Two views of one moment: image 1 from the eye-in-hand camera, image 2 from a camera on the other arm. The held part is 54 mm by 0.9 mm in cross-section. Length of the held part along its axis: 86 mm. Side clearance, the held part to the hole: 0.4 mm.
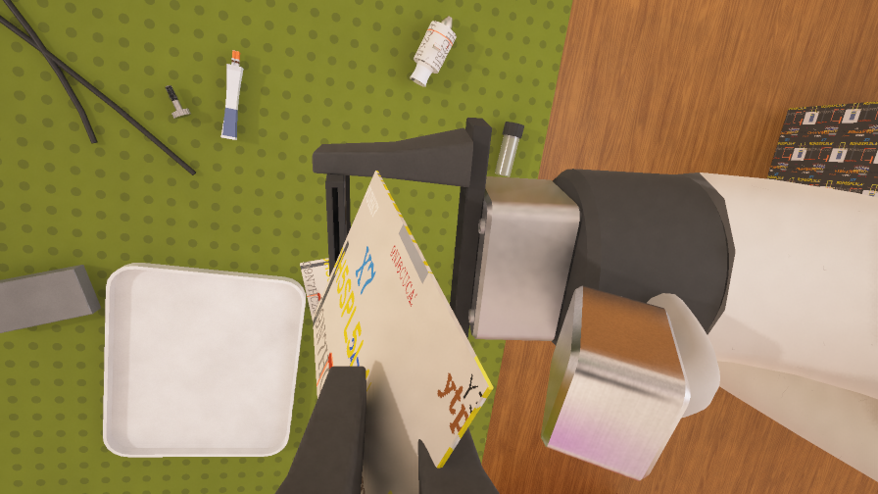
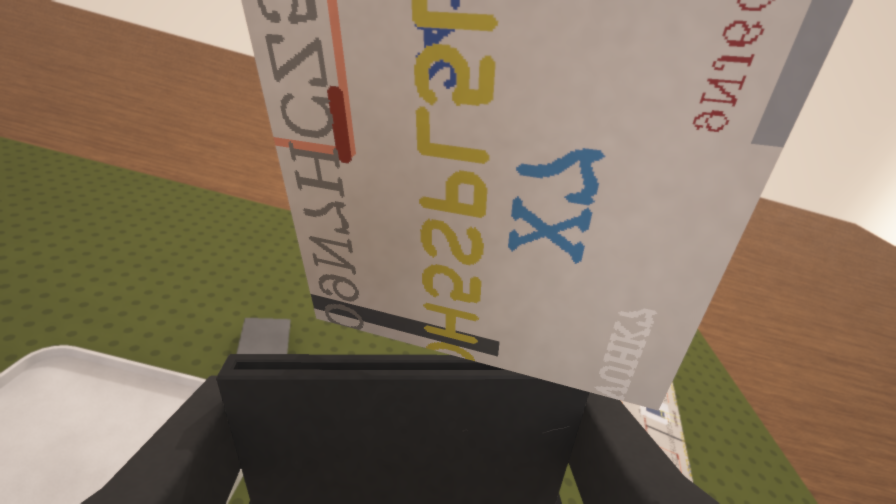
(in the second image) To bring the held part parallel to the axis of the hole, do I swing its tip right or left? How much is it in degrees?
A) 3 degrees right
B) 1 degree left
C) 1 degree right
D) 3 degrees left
D
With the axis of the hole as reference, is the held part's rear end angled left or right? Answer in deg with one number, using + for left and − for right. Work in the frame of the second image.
3
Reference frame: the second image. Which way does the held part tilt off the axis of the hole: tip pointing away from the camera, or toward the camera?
Away
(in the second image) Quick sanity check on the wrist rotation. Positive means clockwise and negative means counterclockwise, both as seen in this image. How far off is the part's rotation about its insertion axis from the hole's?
22°
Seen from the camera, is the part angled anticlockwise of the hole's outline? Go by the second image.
No
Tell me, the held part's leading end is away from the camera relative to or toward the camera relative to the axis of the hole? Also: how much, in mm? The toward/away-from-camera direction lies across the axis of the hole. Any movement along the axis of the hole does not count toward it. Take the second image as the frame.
1.3 mm toward
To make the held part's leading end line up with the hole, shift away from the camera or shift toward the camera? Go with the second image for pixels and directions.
Away
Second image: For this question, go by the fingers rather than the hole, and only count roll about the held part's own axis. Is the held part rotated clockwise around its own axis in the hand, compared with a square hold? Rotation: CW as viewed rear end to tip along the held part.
Yes
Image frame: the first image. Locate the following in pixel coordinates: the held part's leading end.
[343, 248]
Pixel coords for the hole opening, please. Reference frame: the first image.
[337, 268]
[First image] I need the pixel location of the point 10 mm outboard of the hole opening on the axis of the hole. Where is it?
[336, 283]
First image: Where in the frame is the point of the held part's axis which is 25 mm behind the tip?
[352, 292]
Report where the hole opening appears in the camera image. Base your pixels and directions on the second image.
[412, 364]
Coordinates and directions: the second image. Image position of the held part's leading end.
[470, 358]
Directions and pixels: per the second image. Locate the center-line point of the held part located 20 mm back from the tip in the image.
[475, 252]
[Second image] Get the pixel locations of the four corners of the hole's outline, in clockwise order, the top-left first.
[241, 360], [572, 361], [575, 368], [237, 368]
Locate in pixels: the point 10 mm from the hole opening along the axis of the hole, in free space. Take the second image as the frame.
[413, 314]
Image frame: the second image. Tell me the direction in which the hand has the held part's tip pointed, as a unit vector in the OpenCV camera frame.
[-0.01, 0.82, 0.58]
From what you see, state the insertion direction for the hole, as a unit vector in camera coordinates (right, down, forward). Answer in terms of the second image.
[-0.06, 0.87, 0.49]
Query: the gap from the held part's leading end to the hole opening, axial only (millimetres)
3.3
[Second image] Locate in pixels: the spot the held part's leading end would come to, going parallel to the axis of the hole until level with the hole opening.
[468, 374]
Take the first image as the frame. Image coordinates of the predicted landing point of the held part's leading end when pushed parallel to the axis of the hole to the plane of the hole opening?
[343, 244]
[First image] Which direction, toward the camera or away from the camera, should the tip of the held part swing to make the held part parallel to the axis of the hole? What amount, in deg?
3 degrees away
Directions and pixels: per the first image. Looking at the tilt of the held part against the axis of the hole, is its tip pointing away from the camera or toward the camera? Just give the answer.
Toward
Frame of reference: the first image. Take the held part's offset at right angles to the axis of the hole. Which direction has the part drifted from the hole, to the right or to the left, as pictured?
It has drifted to the right.
